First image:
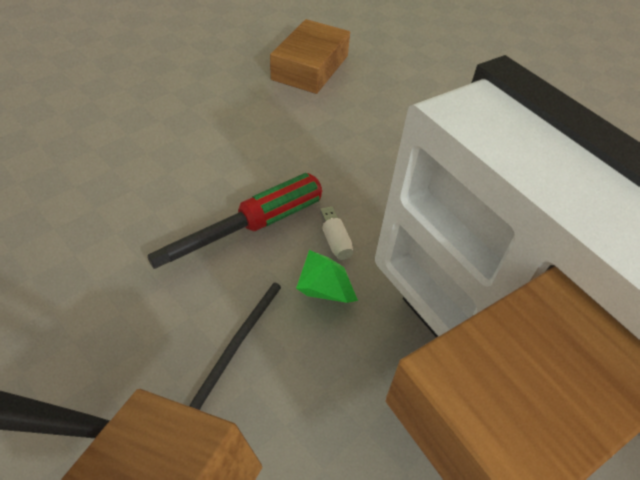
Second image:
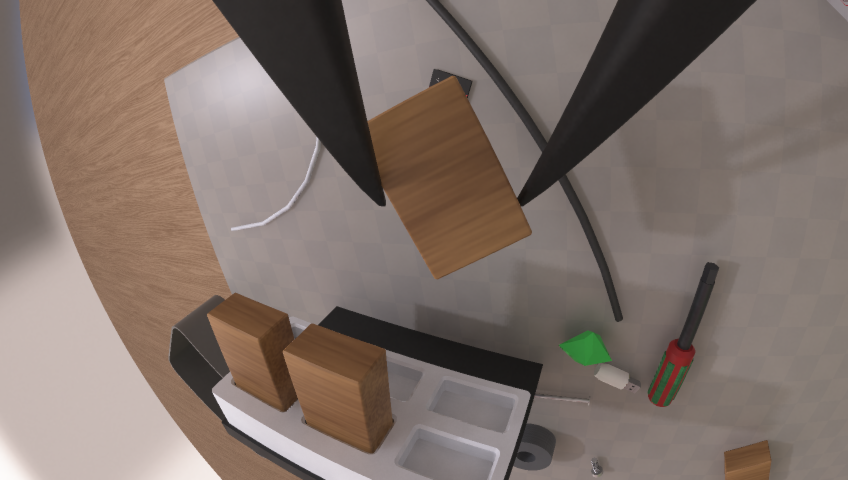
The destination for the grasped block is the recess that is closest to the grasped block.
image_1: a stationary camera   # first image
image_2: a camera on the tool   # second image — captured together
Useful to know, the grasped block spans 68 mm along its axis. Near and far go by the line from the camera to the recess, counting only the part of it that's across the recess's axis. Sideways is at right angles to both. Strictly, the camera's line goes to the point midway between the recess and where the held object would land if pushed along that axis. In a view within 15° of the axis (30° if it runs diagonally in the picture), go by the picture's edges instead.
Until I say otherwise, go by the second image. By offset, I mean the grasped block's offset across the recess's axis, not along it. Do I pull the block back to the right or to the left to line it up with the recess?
right

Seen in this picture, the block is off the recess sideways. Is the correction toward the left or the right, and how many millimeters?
Toward the right, 4 mm

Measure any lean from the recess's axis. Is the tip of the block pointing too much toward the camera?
Yes

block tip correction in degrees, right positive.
-29

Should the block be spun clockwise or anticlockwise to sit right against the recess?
clockwise

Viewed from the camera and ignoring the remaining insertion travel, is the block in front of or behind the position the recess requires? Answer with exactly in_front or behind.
behind
